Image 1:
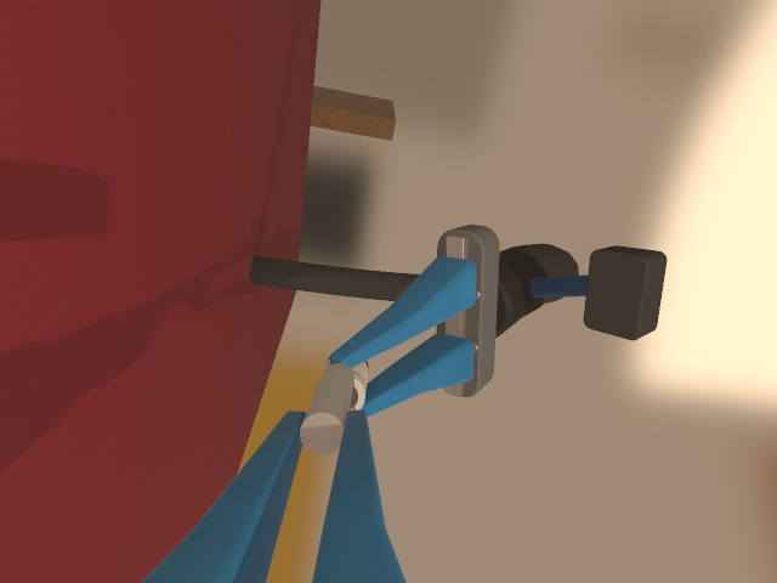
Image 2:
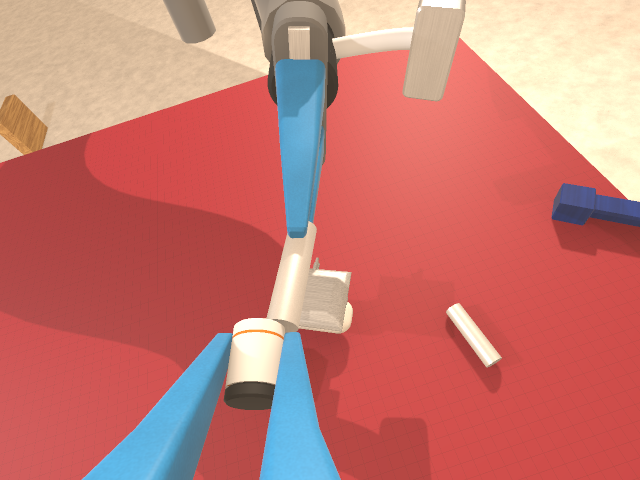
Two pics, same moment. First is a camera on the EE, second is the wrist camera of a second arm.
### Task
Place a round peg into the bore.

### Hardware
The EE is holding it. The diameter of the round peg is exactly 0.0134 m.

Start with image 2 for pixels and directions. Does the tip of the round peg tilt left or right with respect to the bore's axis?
Left
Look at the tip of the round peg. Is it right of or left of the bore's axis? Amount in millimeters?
8.6 mm right
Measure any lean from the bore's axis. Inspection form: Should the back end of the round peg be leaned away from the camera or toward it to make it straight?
The back end should be leaned 3° away from the camera.
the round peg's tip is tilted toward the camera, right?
no
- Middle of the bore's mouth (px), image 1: [341, 396]
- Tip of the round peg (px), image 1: [337, 379]
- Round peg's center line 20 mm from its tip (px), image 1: [332, 397]
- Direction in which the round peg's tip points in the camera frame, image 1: [-0.02, -0.12, 0.99]
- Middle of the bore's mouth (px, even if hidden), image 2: [259, 328]
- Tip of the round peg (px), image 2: [281, 326]
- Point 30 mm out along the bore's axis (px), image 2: [265, 264]
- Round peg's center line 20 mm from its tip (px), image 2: [291, 282]
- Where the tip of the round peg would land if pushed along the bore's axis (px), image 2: [281, 329]
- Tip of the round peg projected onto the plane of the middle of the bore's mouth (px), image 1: [338, 377]
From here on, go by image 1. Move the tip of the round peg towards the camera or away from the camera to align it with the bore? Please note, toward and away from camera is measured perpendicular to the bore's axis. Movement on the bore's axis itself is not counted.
Away
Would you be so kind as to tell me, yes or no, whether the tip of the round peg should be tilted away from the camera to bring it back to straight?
No
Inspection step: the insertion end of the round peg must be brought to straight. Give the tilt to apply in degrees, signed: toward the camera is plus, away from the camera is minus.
9°
